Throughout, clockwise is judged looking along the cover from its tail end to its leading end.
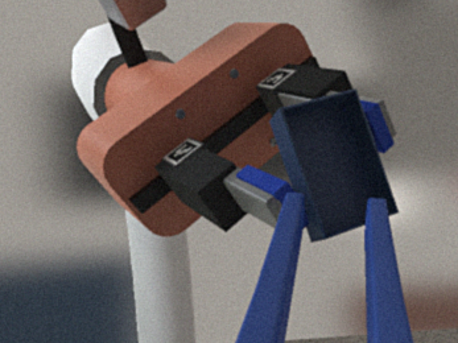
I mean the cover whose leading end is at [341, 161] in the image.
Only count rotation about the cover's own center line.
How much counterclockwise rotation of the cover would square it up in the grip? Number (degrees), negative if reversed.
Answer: -23
